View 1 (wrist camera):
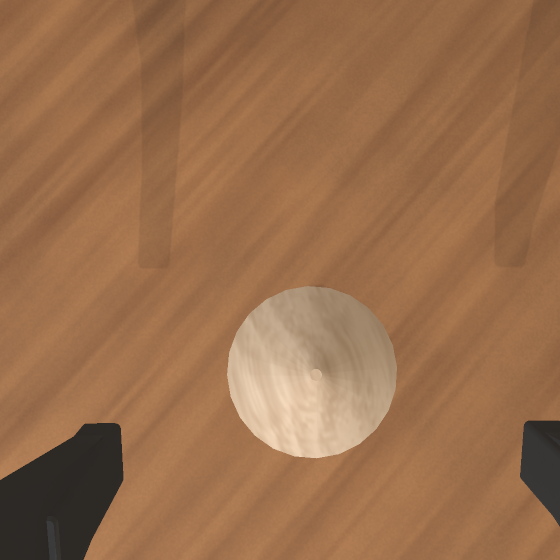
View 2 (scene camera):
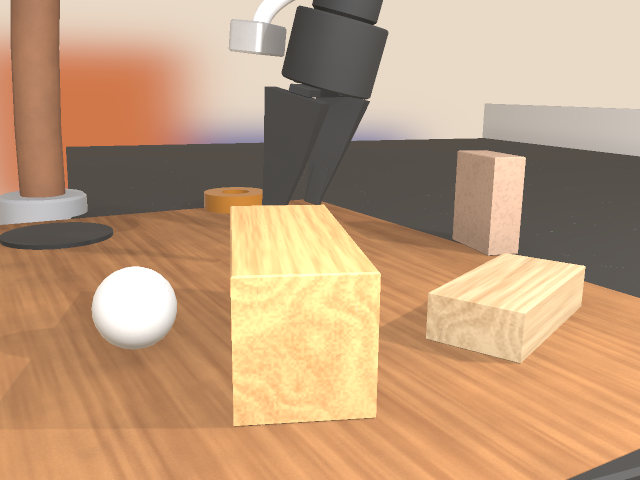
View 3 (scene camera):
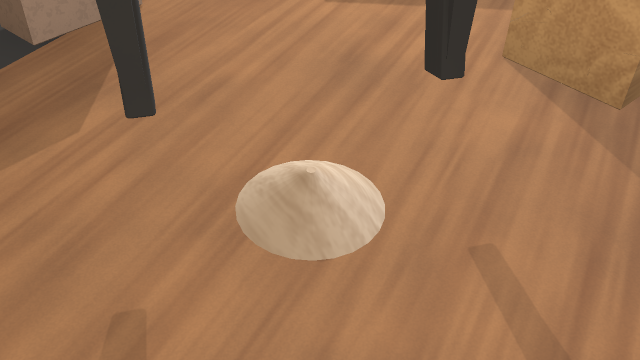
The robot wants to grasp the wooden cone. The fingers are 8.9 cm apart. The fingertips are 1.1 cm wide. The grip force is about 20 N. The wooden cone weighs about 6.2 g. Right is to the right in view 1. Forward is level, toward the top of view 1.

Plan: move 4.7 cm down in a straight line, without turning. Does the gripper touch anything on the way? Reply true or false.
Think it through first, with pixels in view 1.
Path of the gripper's tip: [322, 451] to [309, 417]
Height above the table: 3.5 cm to -1.2 cm
After 3.4 cm, a finger hits the table at [132, 448].
Answer: true
